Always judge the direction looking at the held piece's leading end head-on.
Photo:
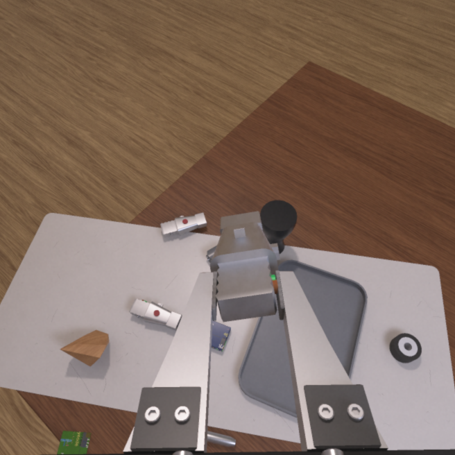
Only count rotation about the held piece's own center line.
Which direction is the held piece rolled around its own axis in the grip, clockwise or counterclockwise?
clockwise
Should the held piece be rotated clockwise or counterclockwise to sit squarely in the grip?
counterclockwise
